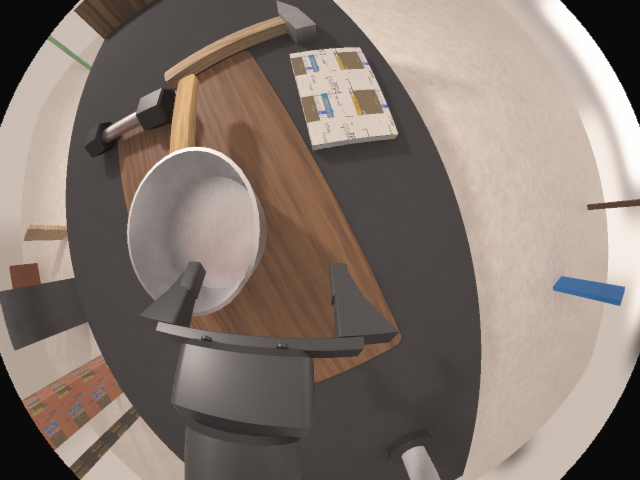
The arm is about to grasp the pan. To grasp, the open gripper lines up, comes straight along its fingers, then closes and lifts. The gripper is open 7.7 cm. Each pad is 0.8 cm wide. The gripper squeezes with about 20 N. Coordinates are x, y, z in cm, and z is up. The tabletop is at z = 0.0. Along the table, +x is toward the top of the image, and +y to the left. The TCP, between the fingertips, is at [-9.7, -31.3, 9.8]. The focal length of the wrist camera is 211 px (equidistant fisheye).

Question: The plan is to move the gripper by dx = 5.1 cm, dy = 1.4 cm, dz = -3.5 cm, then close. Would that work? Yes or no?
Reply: No

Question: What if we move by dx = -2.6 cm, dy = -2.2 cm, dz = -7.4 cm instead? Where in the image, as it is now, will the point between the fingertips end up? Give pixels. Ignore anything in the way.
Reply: [306, 284]

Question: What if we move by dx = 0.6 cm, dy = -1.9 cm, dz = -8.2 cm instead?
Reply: [302, 249]

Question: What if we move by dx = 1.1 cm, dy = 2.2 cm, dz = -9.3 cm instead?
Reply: [263, 243]

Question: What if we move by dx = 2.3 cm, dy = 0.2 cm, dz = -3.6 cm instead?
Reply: [271, 230]
